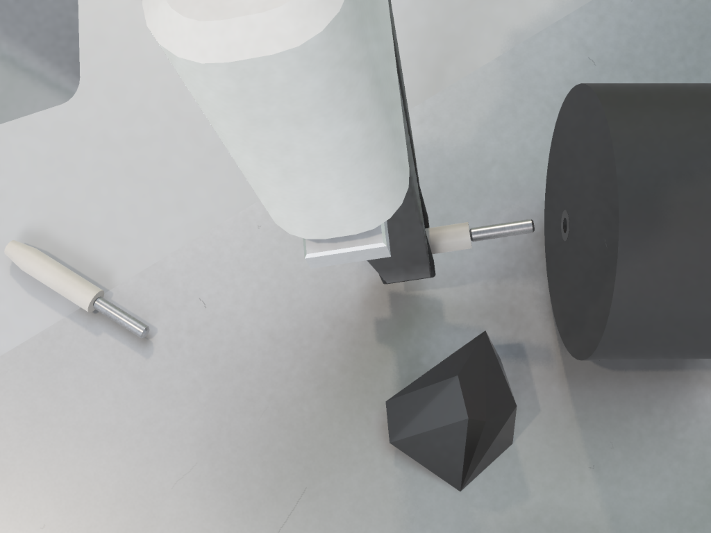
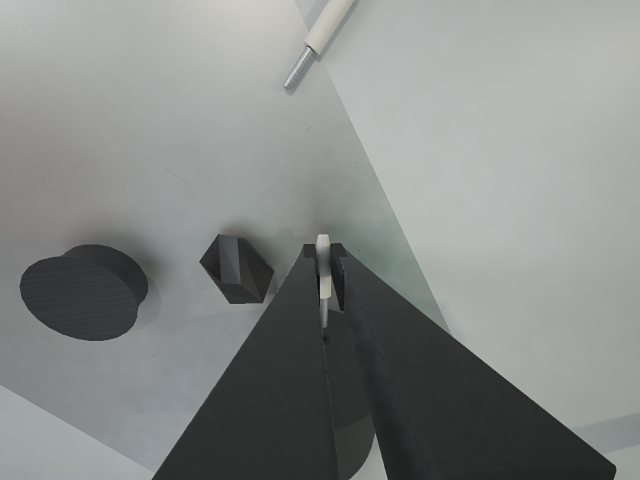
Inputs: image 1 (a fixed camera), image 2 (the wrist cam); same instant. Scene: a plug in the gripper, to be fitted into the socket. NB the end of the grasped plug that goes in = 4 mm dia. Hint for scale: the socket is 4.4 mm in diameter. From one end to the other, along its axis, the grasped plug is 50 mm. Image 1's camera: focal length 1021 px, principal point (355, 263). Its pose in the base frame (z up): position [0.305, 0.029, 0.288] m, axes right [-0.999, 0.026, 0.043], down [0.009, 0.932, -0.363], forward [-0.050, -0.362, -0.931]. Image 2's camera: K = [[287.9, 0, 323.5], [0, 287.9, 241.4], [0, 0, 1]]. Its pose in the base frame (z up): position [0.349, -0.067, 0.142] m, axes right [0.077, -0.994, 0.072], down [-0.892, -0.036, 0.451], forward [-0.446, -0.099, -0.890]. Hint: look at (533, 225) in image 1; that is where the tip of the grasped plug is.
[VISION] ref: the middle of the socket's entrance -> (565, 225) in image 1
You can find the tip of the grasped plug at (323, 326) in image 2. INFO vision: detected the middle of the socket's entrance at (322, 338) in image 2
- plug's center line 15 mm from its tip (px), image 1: (480, 233)
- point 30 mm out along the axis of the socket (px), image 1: (459, 226)
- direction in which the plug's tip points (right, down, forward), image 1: [0.98, -0.15, -0.13]
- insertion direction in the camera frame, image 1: [1.00, -0.01, 0.05]
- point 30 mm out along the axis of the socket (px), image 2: (326, 294)
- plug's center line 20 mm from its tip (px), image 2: (323, 291)
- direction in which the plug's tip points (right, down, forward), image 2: [0.01, 0.97, 0.25]
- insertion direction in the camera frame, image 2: [-0.08, 0.89, 0.45]
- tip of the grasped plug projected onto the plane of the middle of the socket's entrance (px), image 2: (322, 339)
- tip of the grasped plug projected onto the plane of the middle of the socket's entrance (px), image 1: (565, 225)
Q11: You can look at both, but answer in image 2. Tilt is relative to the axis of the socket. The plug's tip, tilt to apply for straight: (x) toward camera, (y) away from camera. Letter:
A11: y
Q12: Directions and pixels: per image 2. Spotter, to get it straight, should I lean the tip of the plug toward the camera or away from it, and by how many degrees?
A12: Away from the camera, 12°
